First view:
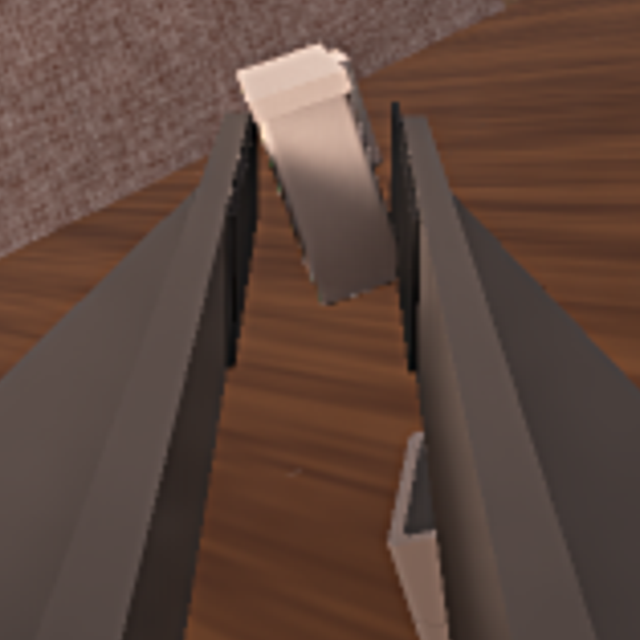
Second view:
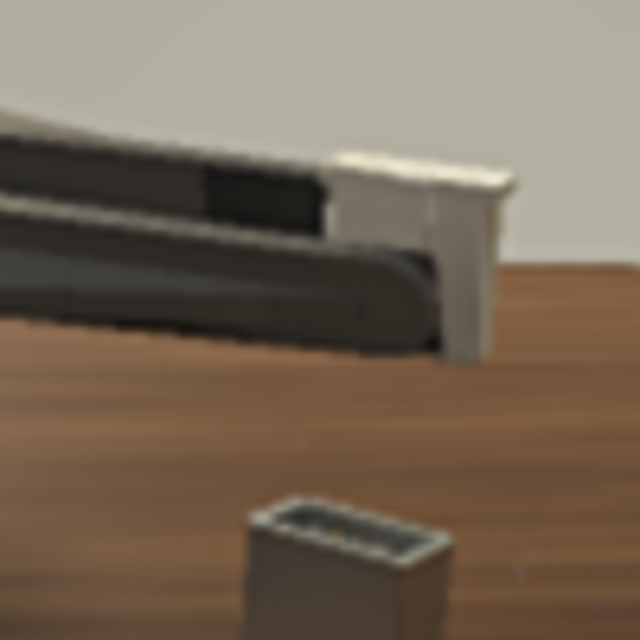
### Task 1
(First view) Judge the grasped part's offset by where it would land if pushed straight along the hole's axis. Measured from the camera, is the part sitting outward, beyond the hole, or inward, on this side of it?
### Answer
Outward

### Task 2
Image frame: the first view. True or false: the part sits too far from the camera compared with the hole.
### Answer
True

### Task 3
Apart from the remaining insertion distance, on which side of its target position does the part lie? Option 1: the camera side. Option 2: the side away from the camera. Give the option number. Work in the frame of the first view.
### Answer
2

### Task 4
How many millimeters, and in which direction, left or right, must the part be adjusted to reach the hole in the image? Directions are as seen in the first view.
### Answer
3.2 mm, right
